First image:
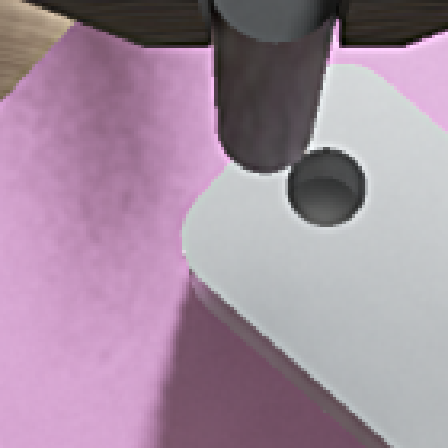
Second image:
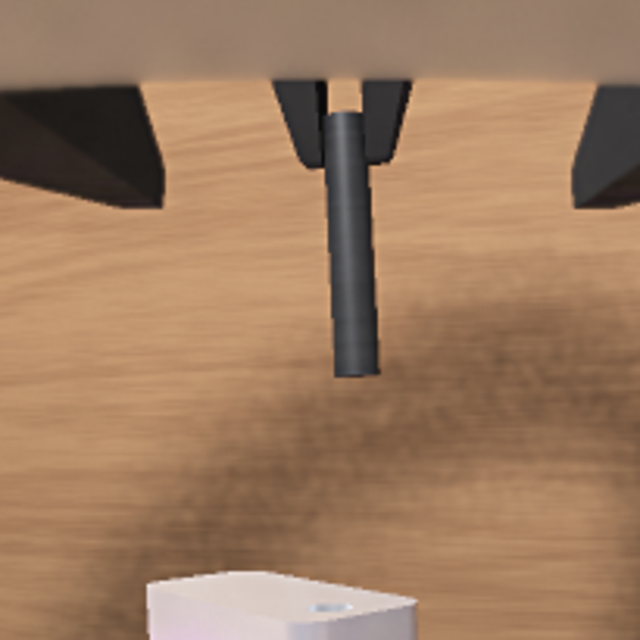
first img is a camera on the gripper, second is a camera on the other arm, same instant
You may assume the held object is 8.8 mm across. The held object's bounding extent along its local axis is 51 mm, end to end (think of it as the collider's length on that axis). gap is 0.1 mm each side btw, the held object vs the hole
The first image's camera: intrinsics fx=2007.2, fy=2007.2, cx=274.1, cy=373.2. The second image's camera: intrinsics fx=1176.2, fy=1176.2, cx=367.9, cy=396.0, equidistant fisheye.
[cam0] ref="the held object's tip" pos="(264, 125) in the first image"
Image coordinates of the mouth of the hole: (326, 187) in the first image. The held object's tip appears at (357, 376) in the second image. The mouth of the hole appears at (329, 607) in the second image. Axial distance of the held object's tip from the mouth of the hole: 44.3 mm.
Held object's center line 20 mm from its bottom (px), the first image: (268, 78)
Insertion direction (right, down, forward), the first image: [0.00, 0.11, 0.99]
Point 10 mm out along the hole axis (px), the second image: (327, 556)
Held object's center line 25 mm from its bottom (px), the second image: (351, 247)
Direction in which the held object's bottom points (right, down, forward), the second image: [0.05, 1.00, -0.04]
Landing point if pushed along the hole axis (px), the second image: (366, 604)
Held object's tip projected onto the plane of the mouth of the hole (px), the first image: (267, 216)
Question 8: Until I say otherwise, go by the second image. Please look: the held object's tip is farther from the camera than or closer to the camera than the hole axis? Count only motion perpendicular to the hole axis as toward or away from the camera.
Farther
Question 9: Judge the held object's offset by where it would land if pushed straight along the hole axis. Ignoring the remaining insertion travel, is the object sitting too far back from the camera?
Yes.
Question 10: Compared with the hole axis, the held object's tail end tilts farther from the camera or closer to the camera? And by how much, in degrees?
2.5 degrees farther
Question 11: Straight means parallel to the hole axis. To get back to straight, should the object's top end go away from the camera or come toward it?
Toward
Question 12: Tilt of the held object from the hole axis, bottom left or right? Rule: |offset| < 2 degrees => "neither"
neither
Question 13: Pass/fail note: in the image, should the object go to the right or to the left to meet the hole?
To the left
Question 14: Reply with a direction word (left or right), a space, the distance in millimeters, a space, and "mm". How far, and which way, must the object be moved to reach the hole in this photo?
left 7 mm
